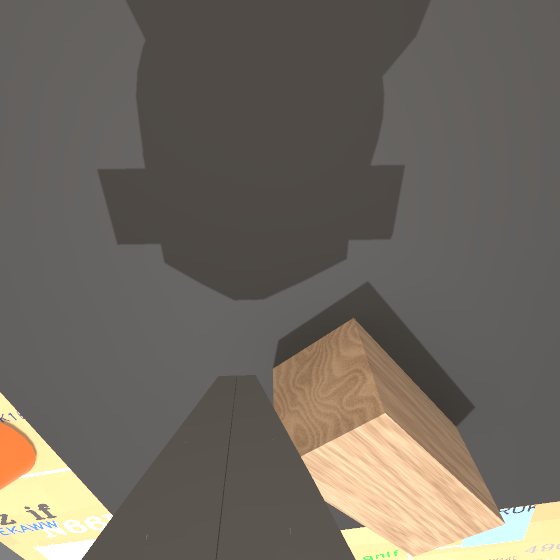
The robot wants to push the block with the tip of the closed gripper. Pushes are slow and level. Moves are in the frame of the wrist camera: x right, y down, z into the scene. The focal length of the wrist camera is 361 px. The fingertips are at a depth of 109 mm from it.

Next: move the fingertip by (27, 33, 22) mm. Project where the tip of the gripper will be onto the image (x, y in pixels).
(321, 464)

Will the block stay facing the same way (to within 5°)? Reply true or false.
false

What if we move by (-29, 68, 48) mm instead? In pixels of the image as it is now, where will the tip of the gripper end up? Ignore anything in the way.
(184, 514)

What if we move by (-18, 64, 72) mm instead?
(218, 475)
